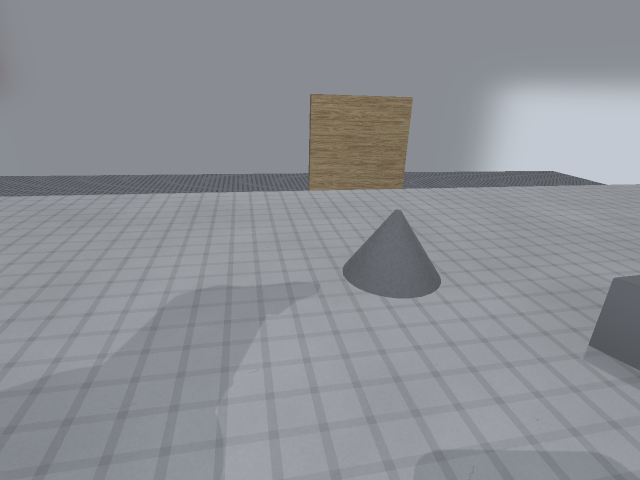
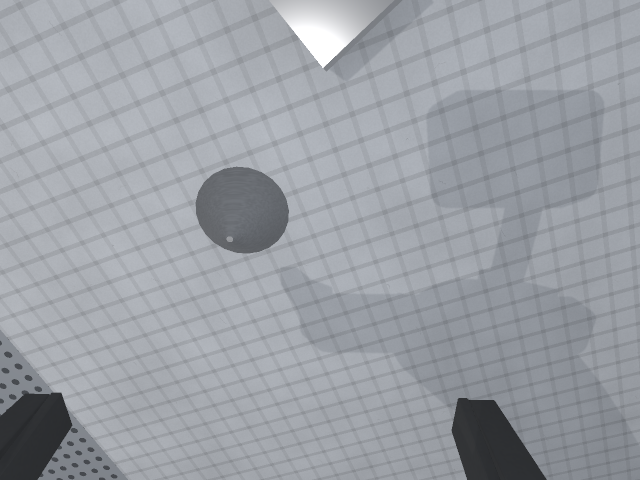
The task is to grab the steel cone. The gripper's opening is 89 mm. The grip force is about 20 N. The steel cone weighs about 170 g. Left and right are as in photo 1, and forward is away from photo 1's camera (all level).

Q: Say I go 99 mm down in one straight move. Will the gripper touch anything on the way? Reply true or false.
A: false
